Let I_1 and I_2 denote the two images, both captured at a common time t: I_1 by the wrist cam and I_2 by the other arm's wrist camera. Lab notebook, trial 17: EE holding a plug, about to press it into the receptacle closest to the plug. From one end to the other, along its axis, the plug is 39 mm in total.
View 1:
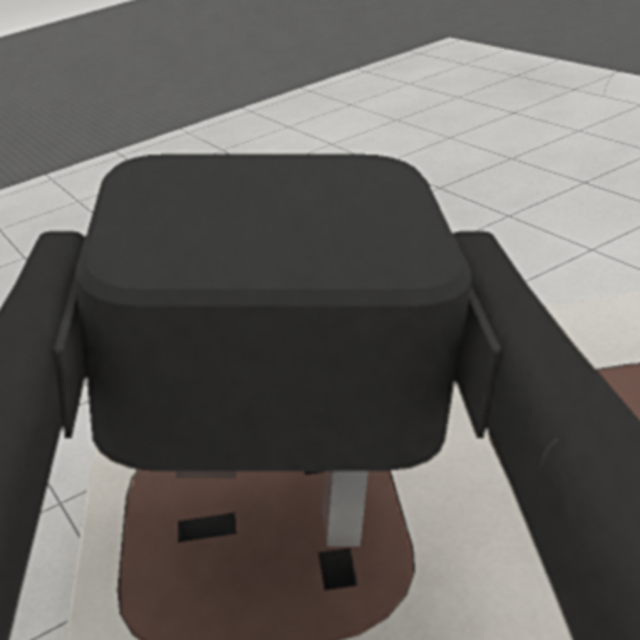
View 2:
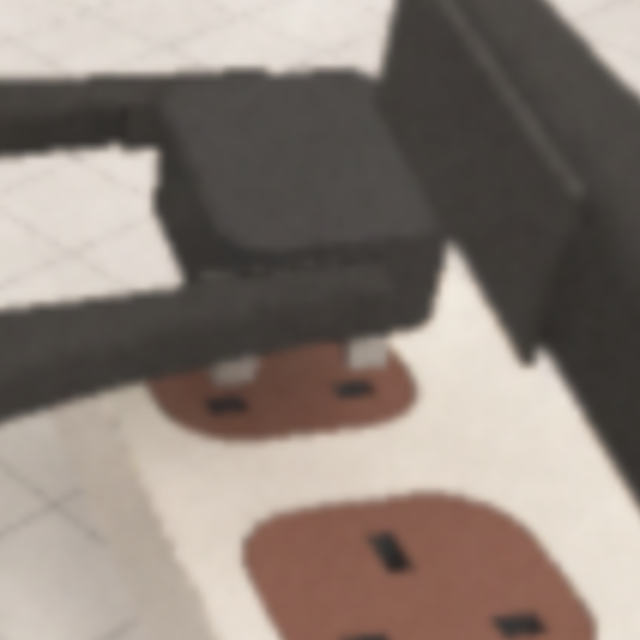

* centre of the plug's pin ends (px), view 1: (261, 470)
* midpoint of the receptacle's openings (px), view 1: (259, 519)
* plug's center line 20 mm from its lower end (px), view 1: (264, 348)
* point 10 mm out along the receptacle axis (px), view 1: (248, 464)
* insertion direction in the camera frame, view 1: [0.17, 0.86, 0.48]
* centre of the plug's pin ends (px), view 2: (276, 327)
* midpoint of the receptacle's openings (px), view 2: (268, 363)
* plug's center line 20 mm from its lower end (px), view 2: (290, 238)
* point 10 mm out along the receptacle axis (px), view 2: (273, 314)
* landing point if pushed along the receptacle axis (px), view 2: (272, 368)
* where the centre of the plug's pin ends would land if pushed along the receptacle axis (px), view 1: (270, 517)
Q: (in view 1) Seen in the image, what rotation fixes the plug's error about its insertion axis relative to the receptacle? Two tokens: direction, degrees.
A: anticlockwise 2
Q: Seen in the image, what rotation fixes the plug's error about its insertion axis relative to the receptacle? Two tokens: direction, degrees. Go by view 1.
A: anticlockwise 2
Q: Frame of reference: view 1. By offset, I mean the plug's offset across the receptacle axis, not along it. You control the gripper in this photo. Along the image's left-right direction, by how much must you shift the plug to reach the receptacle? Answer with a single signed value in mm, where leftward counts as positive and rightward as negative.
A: +1.6 mm
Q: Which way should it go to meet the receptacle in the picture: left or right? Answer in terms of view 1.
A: Left
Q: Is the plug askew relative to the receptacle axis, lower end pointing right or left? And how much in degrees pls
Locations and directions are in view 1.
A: 9° left
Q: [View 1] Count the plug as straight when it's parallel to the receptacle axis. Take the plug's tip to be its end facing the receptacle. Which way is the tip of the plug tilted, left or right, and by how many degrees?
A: Left, 9 degrees
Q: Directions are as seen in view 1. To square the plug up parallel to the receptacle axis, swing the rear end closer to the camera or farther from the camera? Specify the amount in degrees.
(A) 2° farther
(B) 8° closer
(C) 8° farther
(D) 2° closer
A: A
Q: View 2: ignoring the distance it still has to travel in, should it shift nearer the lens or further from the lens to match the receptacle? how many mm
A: further from the lens, 1.4 mm
